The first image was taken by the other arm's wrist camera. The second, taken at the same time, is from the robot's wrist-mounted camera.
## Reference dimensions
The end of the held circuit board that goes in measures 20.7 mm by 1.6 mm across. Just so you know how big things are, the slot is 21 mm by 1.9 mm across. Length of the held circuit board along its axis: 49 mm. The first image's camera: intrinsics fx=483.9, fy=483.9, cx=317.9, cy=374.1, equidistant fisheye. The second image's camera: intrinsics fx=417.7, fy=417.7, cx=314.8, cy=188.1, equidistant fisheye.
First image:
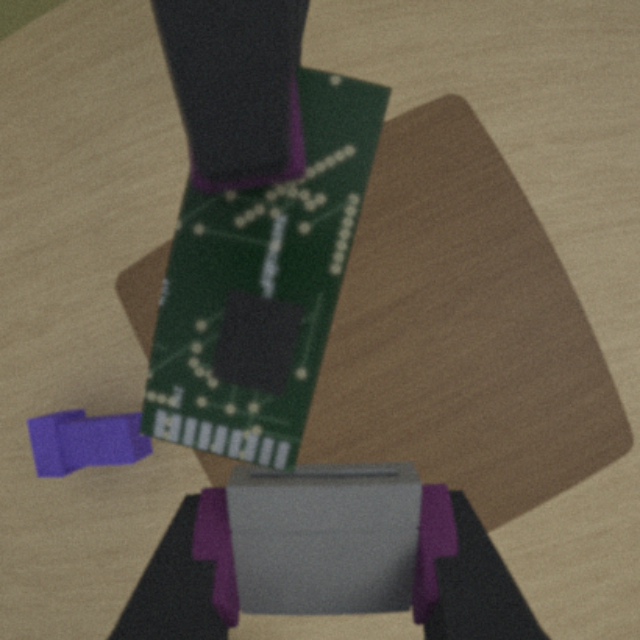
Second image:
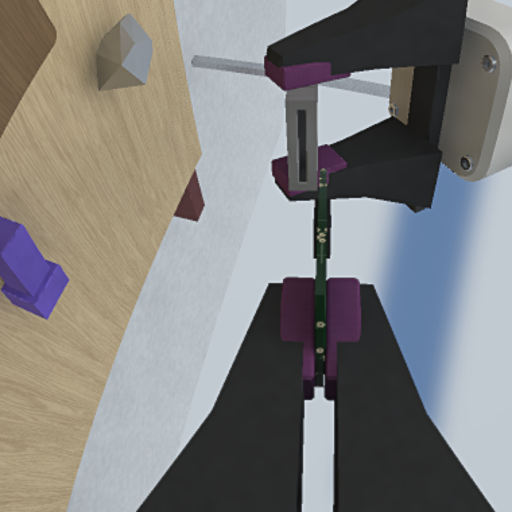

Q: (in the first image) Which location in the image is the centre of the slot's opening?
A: (323, 474)
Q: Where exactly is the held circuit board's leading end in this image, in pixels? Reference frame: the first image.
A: (215, 452)
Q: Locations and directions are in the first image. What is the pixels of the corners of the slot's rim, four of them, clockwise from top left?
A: (250, 471), (397, 469), (399, 475), (248, 477)
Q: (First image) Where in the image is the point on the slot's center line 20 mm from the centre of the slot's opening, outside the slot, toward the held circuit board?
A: (321, 332)
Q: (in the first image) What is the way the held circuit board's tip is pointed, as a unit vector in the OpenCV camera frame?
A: [-0.24, 0.94, 0.22]
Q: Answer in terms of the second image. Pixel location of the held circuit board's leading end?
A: (322, 206)
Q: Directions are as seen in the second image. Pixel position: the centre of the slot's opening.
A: (302, 148)
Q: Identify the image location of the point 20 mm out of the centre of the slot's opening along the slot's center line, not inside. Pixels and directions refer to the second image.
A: (298, 201)
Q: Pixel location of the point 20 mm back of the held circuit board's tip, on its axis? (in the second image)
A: (322, 247)
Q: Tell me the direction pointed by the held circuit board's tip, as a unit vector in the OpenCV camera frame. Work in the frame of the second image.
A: [0.02, -0.40, 0.92]
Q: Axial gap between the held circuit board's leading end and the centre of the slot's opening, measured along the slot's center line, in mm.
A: 5.6 mm
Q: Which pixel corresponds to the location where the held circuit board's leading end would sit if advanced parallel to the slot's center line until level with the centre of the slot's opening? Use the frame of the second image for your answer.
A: (322, 192)
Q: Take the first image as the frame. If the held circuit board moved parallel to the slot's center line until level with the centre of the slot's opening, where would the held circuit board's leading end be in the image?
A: (219, 491)
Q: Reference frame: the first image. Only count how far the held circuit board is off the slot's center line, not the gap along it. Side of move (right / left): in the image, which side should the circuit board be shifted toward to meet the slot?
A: Right
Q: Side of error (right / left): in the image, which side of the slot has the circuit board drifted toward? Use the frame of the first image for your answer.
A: Left
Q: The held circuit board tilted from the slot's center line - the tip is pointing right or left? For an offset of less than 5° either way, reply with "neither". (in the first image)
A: Left
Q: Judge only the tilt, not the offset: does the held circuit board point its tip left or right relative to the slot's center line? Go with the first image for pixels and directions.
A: Left
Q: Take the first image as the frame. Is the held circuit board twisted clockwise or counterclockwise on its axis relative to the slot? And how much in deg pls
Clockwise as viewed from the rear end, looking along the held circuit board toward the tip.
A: 0.0°
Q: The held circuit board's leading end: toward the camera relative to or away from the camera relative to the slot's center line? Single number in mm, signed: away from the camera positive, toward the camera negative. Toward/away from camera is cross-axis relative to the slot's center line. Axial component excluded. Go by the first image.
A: -3.5
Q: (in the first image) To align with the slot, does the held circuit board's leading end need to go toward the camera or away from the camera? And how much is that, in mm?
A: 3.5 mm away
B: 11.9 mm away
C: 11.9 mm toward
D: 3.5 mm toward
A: A
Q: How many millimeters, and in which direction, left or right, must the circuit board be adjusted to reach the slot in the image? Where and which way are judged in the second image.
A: 5.7 mm, left
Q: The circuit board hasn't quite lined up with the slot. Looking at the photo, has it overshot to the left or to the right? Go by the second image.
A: It has overshot to the right.
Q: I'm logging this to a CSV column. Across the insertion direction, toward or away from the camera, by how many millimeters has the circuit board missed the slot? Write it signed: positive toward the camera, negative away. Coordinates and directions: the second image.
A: -13.7
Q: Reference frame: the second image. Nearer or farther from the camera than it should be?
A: farther
